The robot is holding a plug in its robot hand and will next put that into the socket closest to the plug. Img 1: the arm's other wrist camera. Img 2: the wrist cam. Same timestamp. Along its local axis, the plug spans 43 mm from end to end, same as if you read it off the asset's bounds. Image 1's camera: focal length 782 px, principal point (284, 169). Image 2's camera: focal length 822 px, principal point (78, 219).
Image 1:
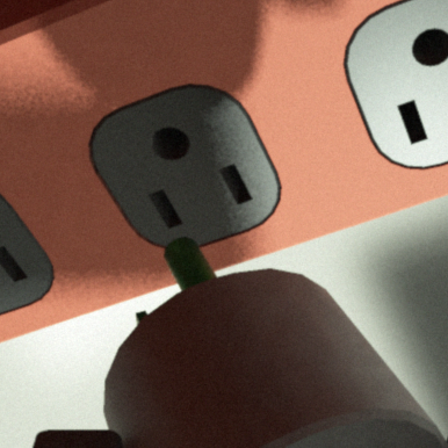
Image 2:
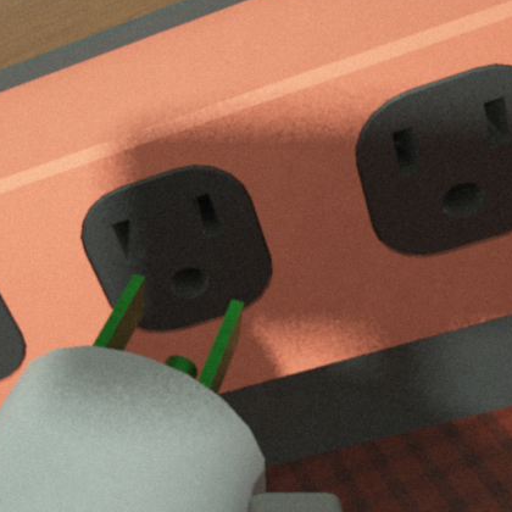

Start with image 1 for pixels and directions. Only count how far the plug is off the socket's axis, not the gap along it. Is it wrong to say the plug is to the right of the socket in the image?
No
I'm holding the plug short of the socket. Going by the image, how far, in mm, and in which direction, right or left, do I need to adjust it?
1.8 mm, left
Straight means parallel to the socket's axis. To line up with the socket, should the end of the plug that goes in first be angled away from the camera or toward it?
toward
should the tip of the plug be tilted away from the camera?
no
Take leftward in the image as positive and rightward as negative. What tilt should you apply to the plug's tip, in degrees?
-21°
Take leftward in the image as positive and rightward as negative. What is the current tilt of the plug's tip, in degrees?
21°
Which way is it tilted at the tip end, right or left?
left
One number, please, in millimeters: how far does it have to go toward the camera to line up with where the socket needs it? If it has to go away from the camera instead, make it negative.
+3.0 mm
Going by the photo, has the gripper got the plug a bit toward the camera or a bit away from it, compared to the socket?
A bit away from the camera, 3.0 mm.
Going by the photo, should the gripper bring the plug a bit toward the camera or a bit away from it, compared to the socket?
A bit toward the camera, 3.0 mm.
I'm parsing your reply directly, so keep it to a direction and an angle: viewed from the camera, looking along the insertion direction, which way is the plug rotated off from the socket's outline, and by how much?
clockwise 22°
